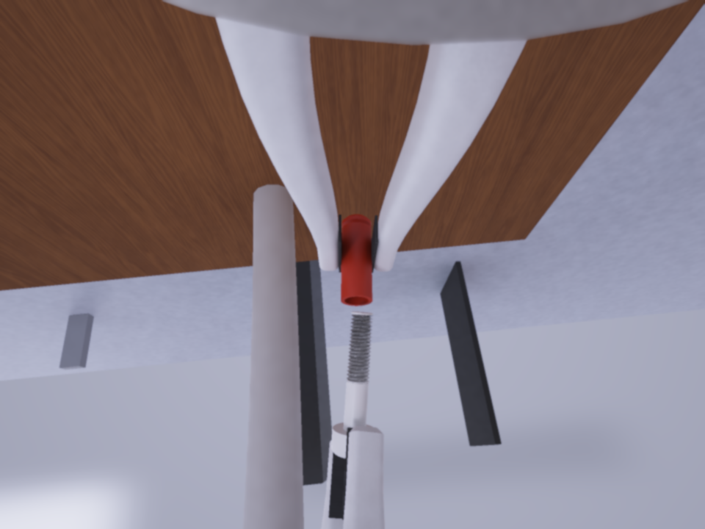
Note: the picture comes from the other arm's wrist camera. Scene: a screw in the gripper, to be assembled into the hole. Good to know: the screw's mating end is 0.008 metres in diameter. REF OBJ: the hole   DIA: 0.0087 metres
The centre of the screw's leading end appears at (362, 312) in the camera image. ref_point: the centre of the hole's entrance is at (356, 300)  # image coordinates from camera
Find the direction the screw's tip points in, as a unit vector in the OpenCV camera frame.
[0.07, -1.00, 0.06]
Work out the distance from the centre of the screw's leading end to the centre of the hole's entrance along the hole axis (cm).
0.4
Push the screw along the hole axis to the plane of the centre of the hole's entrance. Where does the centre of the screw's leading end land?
(362, 300)
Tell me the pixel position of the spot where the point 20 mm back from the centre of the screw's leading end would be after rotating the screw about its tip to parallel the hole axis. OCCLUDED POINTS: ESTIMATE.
(362, 370)
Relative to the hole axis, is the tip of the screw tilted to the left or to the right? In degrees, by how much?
4° right
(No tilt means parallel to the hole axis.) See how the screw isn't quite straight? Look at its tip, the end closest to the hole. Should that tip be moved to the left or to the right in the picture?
Left
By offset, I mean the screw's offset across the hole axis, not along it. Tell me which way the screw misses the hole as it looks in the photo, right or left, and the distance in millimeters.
Right, 2 millimeters
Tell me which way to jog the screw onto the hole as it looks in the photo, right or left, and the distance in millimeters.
Left, 2 millimeters
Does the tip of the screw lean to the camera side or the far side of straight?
It leans to the camera side, by 21°.
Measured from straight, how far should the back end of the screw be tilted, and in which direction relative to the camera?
21°, toward the camera
